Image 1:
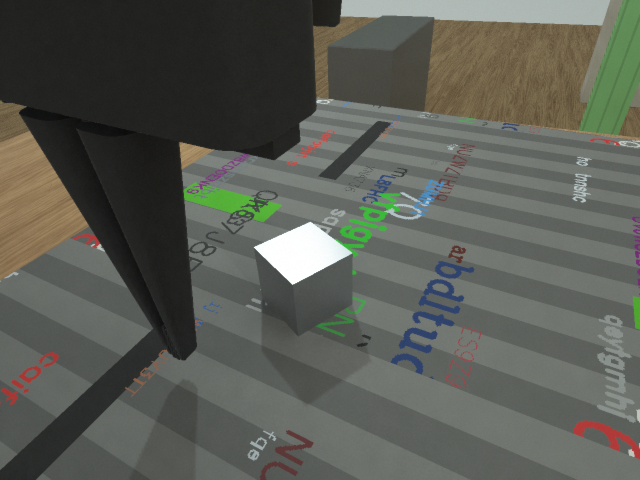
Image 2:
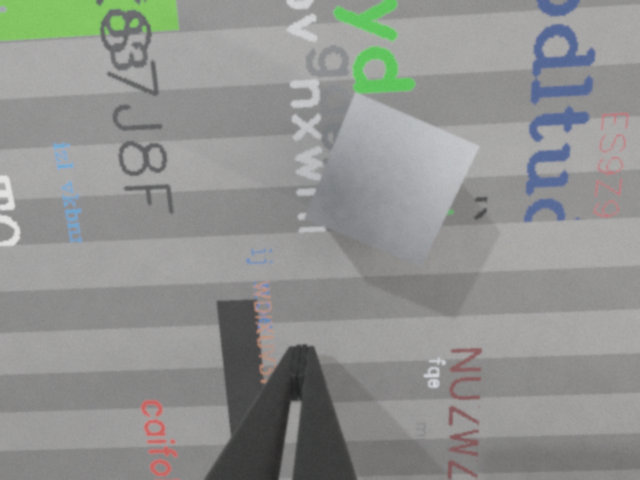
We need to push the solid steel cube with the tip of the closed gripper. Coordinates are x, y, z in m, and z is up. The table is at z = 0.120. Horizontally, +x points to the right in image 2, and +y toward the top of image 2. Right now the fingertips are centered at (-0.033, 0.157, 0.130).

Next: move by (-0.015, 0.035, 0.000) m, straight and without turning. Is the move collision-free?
Yes
